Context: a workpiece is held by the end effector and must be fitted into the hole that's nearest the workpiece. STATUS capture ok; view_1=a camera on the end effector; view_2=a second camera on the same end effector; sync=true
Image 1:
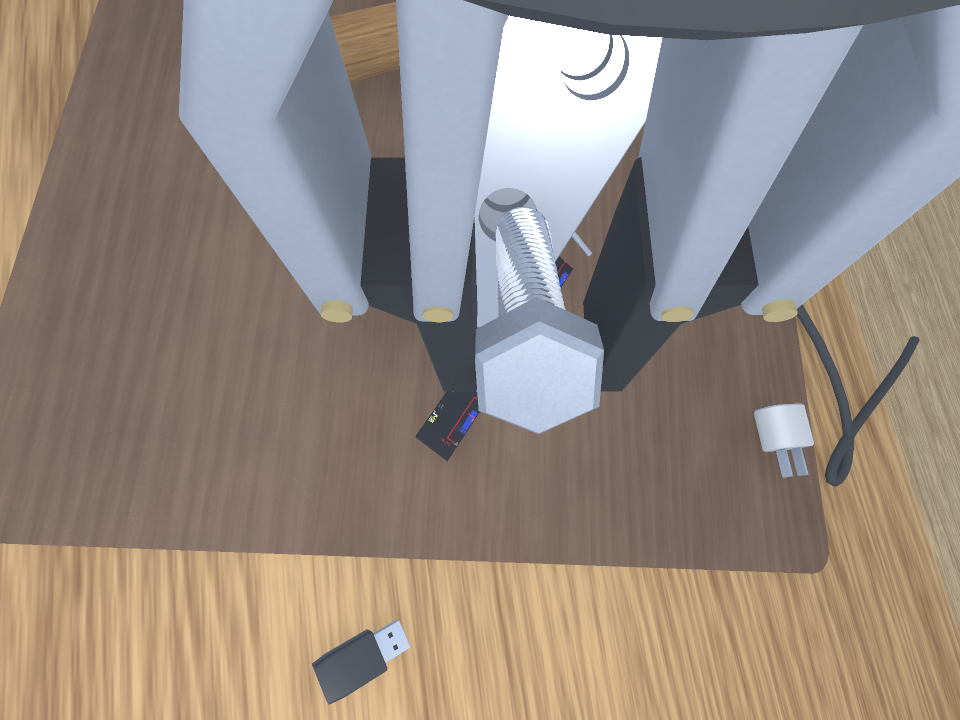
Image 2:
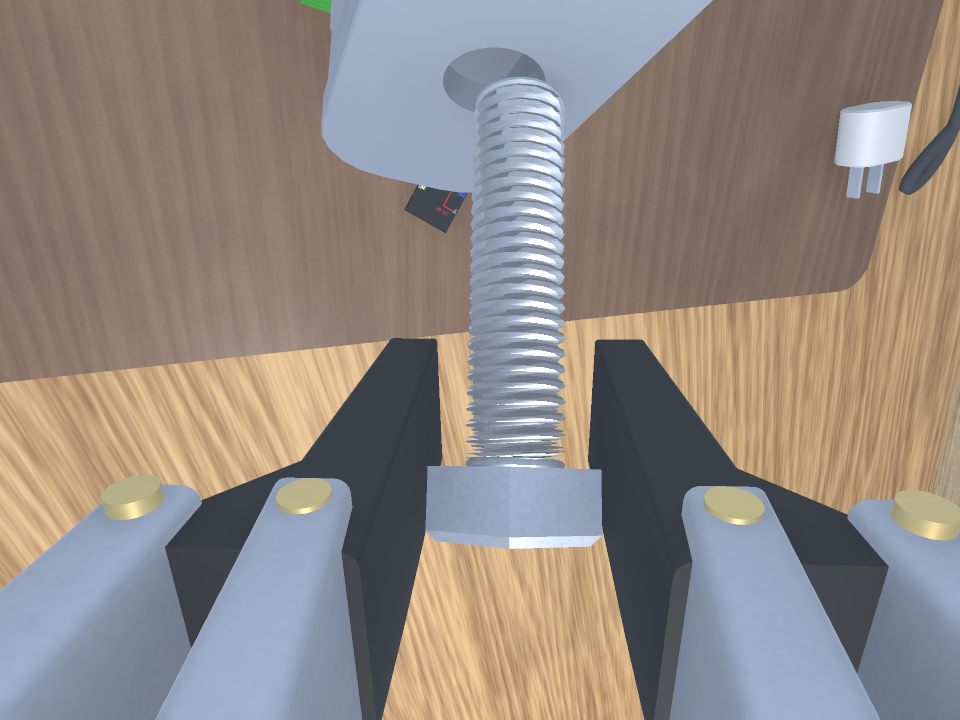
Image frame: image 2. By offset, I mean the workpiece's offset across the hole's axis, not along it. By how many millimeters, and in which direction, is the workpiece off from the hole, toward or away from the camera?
3.8 mm away from the camera
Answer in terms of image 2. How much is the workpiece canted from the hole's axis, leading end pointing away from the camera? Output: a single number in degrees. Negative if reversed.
0
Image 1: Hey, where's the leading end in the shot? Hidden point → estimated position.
[522, 230]
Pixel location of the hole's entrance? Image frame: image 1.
[508, 216]
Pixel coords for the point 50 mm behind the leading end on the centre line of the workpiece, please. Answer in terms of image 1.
[532, 321]
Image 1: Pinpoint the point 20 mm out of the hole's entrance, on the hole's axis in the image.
[510, 246]
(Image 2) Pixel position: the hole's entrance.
[494, 83]
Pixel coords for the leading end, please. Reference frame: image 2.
[518, 103]
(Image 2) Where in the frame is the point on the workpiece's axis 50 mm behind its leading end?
[516, 384]
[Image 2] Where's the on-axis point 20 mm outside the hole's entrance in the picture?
[491, 192]
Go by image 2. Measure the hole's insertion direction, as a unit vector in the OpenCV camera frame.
[0.02, -0.98, 0.20]
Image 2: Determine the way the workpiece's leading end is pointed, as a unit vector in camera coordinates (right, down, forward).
[0.02, -0.98, 0.20]
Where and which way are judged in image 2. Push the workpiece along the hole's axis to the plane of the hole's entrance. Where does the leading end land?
[518, 97]
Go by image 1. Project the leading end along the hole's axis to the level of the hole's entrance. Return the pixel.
[522, 229]
